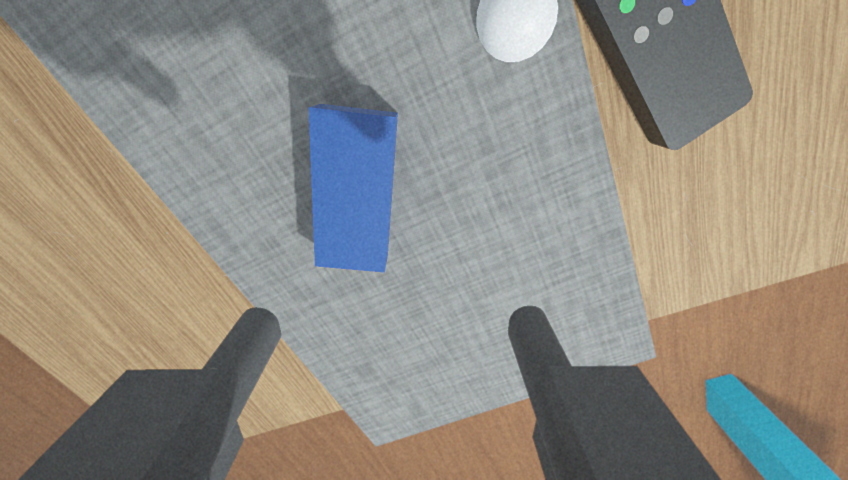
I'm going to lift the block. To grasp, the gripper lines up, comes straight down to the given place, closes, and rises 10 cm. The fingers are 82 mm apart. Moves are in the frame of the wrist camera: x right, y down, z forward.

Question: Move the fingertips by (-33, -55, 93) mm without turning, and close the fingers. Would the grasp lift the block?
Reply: Yes

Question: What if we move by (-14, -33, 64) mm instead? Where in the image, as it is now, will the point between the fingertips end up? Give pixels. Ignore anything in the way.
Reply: (379, 236)

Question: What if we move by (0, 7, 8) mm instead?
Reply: (396, 338)

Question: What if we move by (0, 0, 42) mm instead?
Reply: (402, 303)

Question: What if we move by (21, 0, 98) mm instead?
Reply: (440, 287)
